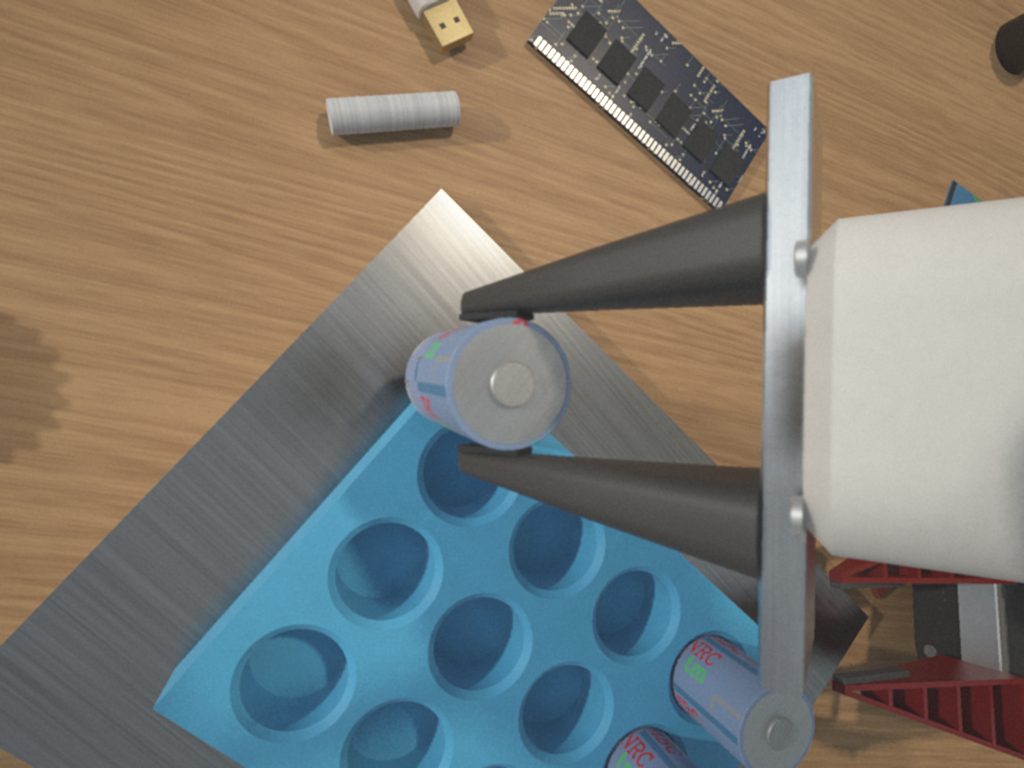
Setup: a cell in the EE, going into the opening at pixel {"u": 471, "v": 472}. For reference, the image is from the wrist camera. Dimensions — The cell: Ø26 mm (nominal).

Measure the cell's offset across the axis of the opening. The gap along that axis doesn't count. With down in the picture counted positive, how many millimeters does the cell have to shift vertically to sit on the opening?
27.0 mm
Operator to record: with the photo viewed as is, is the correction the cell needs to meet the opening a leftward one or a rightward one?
Rightward
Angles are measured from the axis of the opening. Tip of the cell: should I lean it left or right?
Right.
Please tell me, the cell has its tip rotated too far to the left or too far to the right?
Too far to the left.
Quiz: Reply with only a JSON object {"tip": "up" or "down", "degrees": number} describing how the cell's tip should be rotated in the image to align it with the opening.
{"tip": "down", "degrees": 2}
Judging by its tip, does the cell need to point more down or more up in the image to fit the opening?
down
